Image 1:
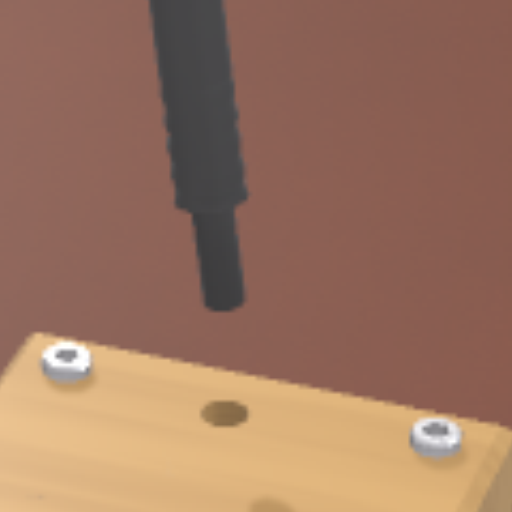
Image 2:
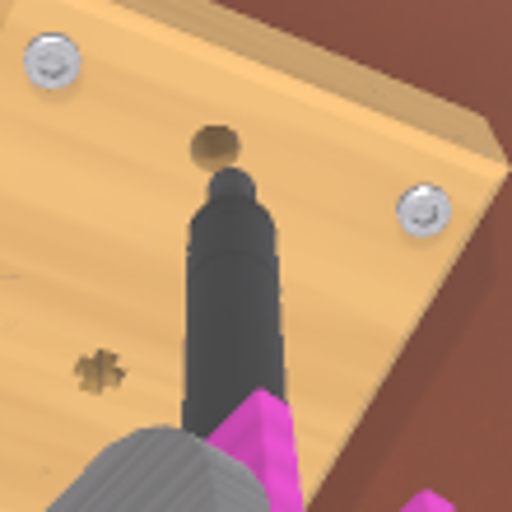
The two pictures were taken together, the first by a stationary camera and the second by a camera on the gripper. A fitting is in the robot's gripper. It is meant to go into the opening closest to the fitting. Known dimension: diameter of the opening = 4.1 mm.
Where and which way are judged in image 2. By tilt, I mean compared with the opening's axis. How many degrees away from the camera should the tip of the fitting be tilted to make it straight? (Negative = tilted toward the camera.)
-8°

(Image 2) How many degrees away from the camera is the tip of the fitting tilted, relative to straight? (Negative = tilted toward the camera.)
8°

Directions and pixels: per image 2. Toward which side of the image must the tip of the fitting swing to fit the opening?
Left

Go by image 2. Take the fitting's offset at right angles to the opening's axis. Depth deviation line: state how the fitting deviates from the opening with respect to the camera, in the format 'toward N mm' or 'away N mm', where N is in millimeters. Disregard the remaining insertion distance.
toward 1.3 mm

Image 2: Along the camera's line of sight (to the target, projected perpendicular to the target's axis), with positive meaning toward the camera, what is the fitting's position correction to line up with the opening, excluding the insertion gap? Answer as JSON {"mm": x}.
{"mm": -1.3}
